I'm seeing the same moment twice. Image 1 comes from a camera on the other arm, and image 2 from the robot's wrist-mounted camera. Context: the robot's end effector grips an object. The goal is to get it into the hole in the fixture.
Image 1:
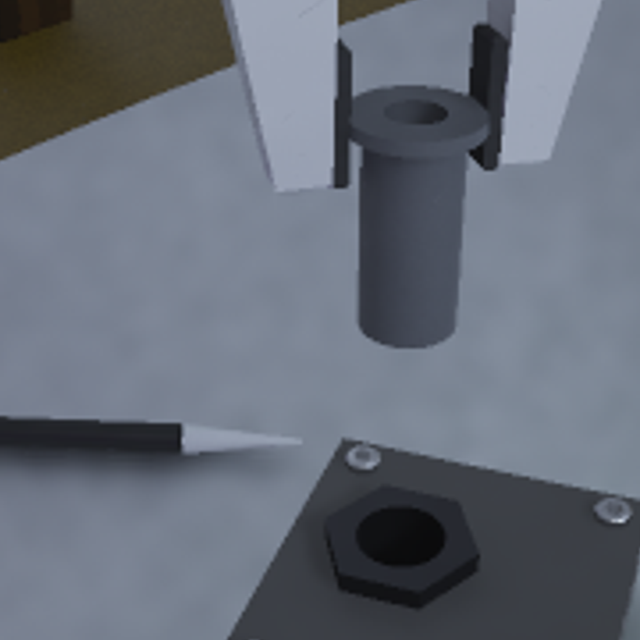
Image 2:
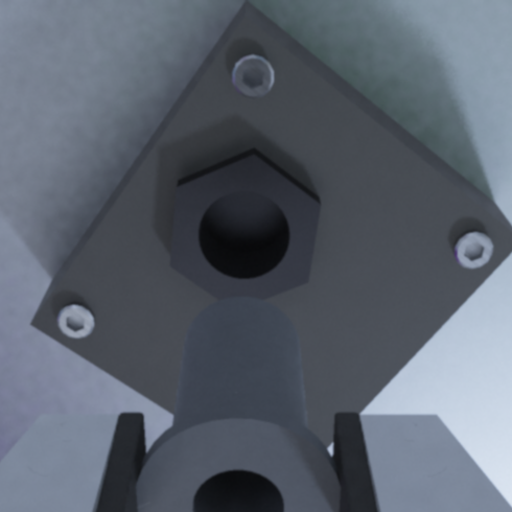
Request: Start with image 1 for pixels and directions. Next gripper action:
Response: It's lined up and straight, so slide it straight in.
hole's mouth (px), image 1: (400,535)
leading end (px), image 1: (407,321)
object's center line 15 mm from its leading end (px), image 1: (411,220)
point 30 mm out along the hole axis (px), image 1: (404,371)
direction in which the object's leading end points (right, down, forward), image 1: [-0.08, 0.83, 0.55]
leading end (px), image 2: (241,350)
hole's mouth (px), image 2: (244,236)
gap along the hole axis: 37.9 mm
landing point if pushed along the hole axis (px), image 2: (245,235)
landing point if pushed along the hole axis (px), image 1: (401,535)
